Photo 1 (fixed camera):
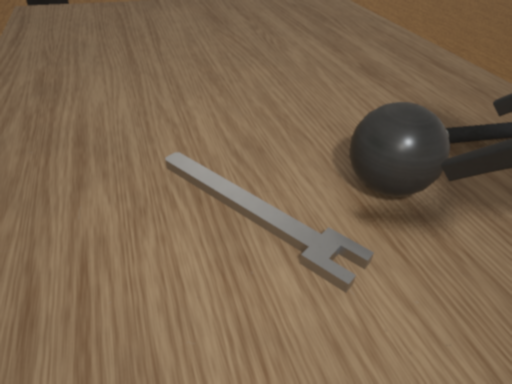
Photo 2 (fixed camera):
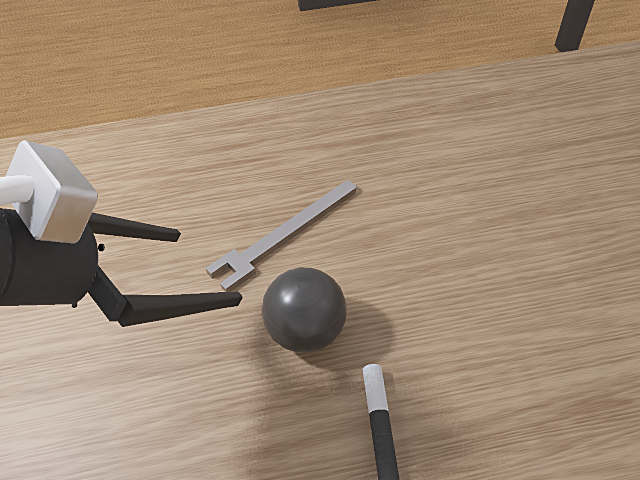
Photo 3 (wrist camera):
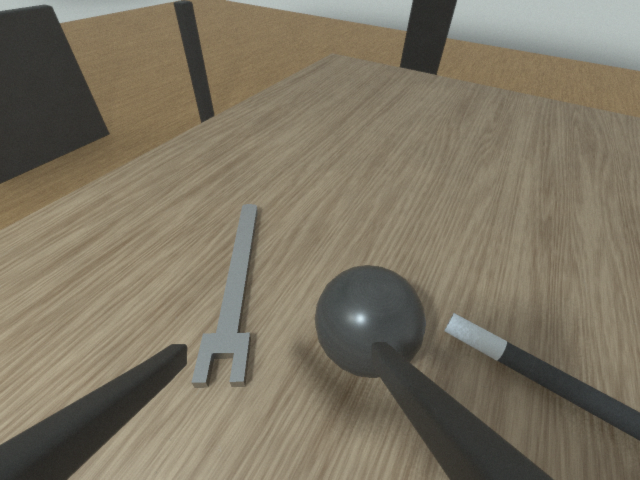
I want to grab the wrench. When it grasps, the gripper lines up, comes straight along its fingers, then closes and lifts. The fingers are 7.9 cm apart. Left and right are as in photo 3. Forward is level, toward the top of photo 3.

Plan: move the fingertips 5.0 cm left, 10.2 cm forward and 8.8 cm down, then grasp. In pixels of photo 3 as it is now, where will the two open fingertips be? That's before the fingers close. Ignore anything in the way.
(188, 284) and (283, 284)

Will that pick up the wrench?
Yes

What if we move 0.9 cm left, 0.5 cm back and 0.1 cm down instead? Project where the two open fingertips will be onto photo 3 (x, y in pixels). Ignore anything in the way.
(163, 367) and (351, 365)

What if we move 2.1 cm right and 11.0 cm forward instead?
(266, 197) and (383, 198)

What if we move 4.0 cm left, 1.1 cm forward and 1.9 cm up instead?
(82, 305) and (279, 304)

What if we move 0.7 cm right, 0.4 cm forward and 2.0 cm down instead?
(215, 365) and (378, 364)

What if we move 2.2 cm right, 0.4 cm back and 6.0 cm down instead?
(253, 411) and (395, 408)

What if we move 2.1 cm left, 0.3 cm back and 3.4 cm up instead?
(96, 317) and (327, 316)

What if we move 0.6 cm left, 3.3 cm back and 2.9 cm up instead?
(108, 418) and (378, 413)

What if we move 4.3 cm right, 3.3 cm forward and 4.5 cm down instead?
(295, 336) and (424, 335)
